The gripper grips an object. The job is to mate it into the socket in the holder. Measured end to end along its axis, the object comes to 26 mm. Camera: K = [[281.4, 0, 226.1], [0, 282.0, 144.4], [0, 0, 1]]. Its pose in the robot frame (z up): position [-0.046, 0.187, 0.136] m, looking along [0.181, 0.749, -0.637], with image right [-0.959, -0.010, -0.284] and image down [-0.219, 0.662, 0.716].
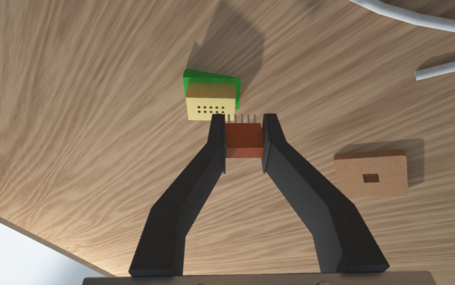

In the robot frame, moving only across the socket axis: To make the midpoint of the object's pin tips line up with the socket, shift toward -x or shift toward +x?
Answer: +x
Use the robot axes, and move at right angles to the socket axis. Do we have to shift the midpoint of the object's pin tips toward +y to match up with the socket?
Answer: yes
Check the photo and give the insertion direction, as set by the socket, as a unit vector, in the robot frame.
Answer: [0.26, 0.00, -0.96]
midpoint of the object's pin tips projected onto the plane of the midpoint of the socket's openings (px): [241, 104]
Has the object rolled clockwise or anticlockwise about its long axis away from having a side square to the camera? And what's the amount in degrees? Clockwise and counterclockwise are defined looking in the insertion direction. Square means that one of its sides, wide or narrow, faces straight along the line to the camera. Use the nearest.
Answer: clockwise, 6 deg
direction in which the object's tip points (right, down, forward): [-0.02, -0.73, 0.68]
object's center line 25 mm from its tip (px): [244, 151]
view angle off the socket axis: 42 deg
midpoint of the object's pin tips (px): [241, 117]
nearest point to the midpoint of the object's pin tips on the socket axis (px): [209, 123]
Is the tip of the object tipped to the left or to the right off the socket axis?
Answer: left
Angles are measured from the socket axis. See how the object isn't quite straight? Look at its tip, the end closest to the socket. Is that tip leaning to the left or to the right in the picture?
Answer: Left
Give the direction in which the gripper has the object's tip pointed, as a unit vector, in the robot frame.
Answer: [0.30, 0.03, -0.95]
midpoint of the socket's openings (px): [211, 109]
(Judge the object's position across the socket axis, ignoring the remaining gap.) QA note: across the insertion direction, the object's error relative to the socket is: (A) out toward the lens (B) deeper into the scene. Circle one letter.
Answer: A
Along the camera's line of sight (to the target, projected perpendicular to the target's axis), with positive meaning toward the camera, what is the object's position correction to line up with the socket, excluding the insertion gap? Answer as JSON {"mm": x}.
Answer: {"mm": -5.2}
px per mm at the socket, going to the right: 1.7
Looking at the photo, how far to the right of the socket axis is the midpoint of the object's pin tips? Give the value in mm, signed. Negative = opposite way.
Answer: +17.4
